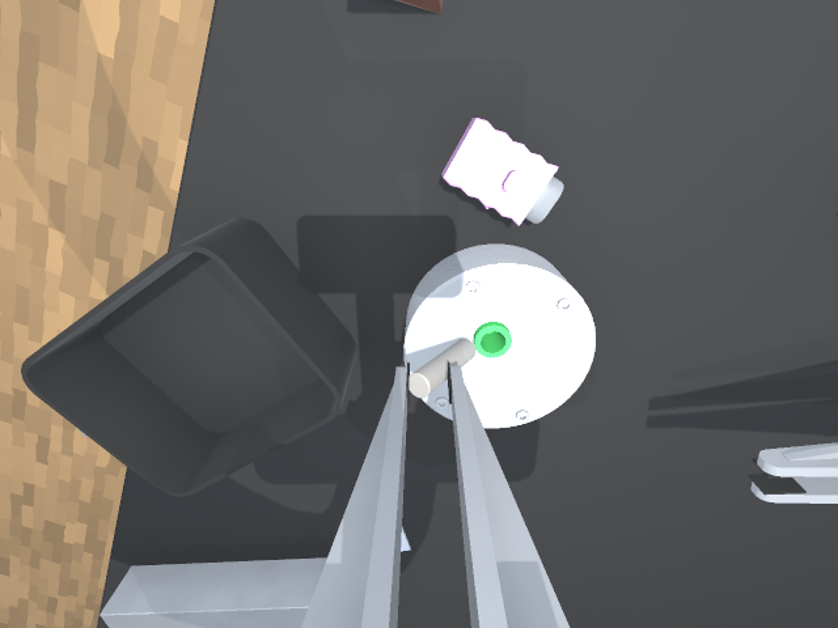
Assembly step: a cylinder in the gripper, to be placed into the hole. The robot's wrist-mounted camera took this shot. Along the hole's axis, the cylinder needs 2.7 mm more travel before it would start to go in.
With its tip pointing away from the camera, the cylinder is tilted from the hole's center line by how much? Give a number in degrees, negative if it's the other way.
16
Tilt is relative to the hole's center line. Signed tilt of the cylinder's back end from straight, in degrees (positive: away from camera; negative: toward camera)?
-16°
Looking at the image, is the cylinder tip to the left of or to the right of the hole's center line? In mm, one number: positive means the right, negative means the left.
-12.7
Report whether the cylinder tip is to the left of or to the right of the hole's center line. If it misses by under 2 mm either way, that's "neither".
left
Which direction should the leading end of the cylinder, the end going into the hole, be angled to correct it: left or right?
left
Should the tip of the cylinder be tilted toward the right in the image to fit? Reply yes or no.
no
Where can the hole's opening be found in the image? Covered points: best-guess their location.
(493, 342)
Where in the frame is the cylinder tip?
(466, 348)
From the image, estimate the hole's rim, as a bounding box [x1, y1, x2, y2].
[480, 331, 505, 353]
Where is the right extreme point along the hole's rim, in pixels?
(505, 339)
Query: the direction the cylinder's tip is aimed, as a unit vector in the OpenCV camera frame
[0.52, -0.26, 0.81]
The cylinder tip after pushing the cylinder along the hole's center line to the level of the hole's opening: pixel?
(465, 345)
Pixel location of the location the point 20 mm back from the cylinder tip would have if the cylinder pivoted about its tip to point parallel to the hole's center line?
(470, 373)
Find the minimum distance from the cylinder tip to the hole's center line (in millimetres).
12.8
